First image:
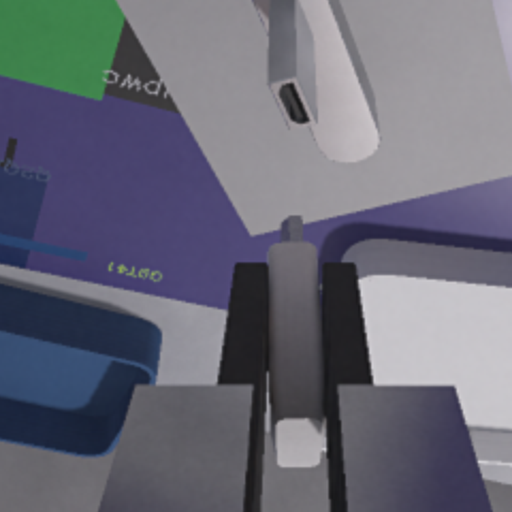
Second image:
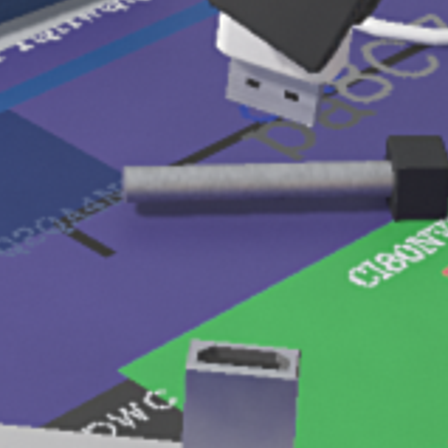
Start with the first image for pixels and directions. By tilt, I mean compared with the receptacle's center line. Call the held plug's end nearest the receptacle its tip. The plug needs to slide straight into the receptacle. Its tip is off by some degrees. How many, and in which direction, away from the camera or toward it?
4 degrees, away from the camera.
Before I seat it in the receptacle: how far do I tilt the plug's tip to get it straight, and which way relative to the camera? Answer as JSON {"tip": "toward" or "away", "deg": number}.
{"tip": "toward", "deg": 4}
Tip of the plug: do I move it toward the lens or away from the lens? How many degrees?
Toward the lens, 4°
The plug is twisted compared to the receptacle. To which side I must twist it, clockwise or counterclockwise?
Counterclockwise
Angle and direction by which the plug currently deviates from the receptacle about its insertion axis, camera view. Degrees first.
19° clockwise
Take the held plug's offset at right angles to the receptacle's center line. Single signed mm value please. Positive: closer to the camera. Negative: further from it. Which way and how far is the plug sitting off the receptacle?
2.3
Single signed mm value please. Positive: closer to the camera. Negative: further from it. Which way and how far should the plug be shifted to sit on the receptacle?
-2.3
